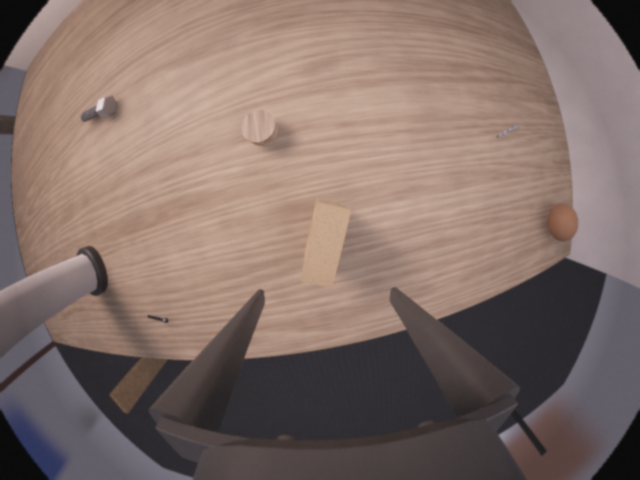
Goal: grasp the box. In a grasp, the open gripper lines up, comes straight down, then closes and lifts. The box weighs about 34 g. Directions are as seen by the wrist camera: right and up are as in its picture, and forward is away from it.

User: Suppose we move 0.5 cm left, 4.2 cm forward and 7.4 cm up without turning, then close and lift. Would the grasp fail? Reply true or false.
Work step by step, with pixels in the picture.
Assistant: Open fingertips: (270, 206) and (372, 205)
Their height above the table: 4.2 cm
Way in: clear.
The fingers overlap it by 4.2 cm from their tips.
Width at the pads: 2.5 cm
Once gripped, the pads press on it head-on.
Weight: about 34 g
Center of mass: (323, 236), 2.9 cm horizontally from the middle of where it's gripped
The pads can hold that.
Answer: false
